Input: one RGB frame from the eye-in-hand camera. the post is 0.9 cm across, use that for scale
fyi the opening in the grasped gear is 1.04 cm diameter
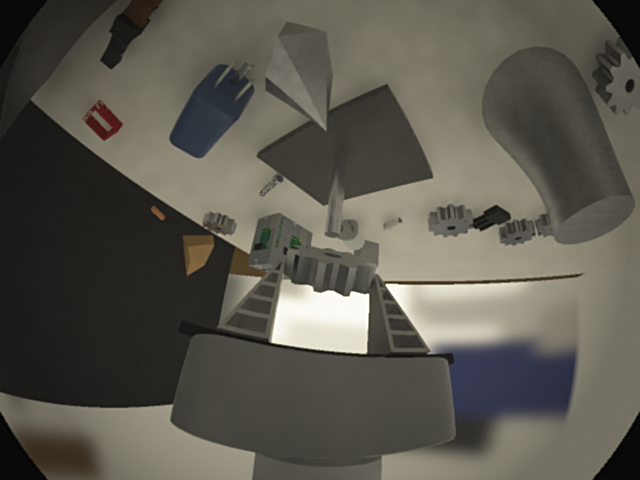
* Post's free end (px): [332, 234]
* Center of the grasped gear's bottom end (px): [332, 255]
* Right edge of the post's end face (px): [340, 235]
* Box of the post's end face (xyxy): [324, 231, 340, 237]
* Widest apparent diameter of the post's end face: 16 px
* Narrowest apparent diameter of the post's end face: 6 px
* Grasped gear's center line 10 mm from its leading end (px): [329, 272]
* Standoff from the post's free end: 12.3 mm
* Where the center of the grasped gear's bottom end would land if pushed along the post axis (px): [335, 234]
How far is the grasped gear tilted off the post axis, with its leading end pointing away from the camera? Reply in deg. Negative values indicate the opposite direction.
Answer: -27
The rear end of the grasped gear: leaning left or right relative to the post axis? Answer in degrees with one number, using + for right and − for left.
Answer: -4
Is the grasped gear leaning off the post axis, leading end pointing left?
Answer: No
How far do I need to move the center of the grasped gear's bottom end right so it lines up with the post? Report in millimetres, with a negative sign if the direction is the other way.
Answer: -1.7
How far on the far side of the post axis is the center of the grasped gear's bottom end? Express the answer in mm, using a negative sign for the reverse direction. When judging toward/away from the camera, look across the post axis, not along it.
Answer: -0.7
